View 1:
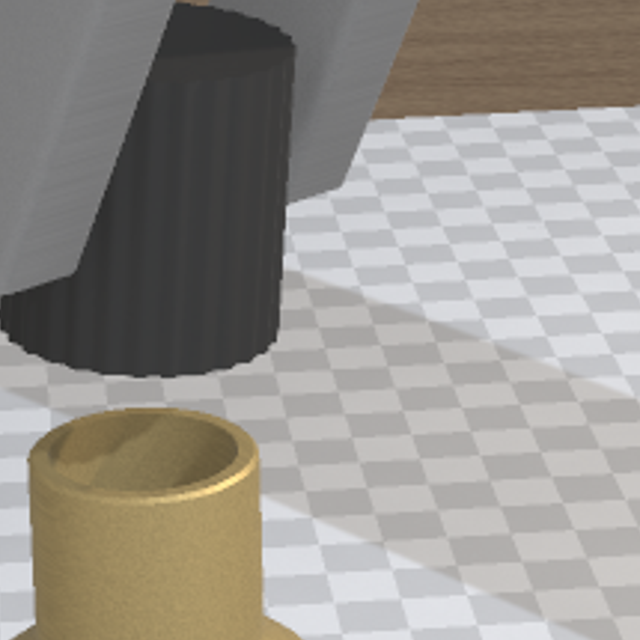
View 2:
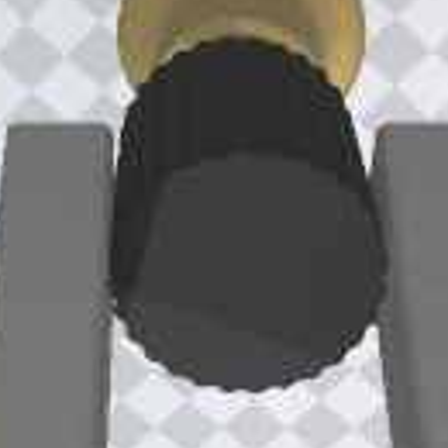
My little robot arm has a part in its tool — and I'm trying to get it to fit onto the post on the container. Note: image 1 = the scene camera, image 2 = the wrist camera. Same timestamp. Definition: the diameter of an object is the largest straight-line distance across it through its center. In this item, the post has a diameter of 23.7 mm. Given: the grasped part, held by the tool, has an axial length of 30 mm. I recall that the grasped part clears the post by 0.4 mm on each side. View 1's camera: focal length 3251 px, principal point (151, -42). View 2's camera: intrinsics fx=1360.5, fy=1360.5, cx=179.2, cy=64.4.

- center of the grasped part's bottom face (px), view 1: (138, 323)
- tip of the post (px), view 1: (143, 451)
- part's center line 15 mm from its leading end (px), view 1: (145, 182)
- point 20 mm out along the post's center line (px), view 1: (136, 266)
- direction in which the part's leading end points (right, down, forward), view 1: [-0.05, 0.96, 0.26]
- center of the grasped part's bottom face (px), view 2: (236, 145)
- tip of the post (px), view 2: (238, 103)
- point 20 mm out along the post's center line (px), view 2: (235, 166)
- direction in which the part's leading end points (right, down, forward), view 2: [0.00, -0.39, 0.92]
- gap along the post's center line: 13.9 mm
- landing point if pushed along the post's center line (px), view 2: (238, 103)
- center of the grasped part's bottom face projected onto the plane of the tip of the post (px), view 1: (143, 451)

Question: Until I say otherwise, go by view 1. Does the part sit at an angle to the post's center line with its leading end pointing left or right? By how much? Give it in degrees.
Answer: 5 deg left

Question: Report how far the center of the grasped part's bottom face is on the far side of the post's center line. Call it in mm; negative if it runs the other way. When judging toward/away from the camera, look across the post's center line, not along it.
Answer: 0.1
